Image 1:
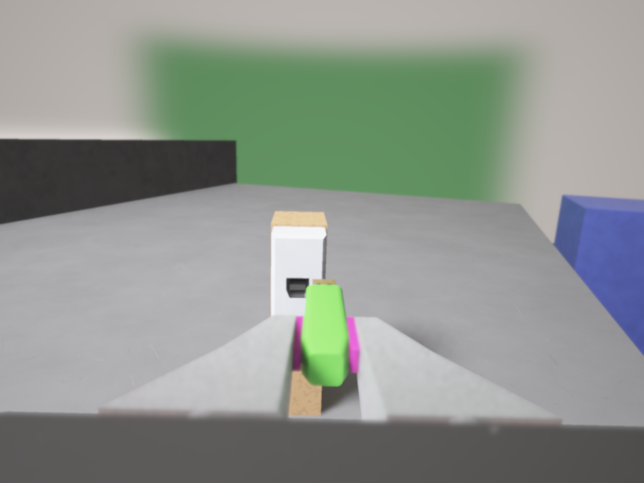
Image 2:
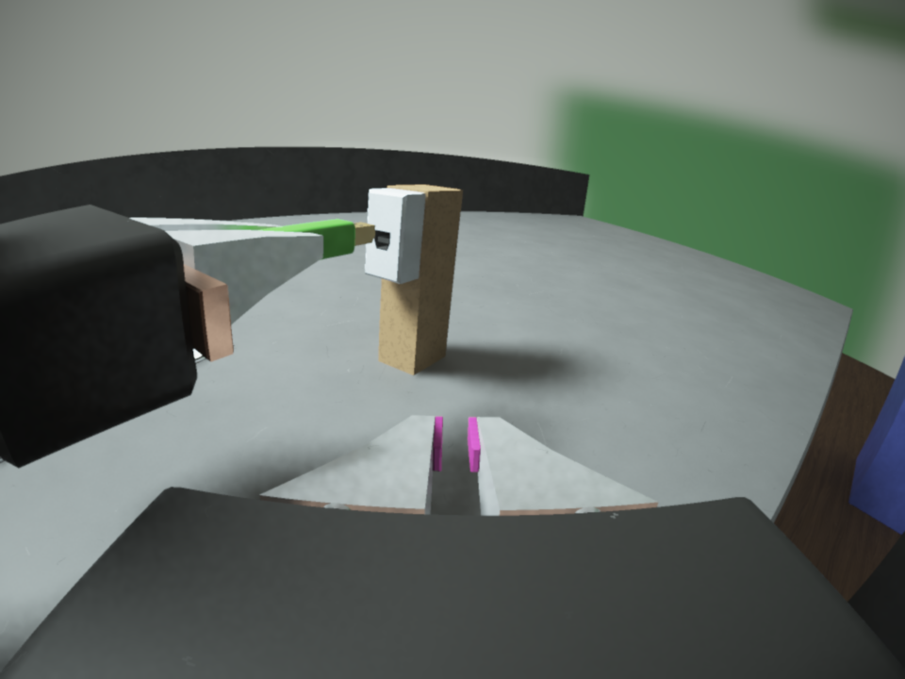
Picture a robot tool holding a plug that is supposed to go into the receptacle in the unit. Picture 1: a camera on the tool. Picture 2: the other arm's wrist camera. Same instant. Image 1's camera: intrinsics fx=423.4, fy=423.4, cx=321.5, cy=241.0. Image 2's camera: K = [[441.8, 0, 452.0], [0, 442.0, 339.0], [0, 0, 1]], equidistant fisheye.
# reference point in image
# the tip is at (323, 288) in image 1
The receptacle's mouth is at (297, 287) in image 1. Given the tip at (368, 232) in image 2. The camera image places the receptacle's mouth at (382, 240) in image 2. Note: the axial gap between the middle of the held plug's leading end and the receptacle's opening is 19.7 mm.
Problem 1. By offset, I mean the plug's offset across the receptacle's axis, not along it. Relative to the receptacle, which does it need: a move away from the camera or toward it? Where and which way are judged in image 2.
away
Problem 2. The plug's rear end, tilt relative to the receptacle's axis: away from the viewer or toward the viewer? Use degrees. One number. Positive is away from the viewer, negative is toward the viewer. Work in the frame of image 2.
2
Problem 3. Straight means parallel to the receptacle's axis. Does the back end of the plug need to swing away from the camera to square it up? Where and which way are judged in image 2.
No
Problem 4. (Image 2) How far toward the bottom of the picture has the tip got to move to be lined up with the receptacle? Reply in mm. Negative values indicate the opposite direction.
4.2
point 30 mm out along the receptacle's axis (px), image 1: (296, 319)
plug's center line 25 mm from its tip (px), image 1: (324, 318)
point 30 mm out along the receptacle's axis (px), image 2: (332, 250)
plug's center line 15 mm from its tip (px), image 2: (339, 237)
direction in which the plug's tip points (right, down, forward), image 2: [0.56, -0.28, 0.78]
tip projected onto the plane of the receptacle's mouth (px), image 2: (399, 227)
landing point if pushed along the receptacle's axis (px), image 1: (321, 271)
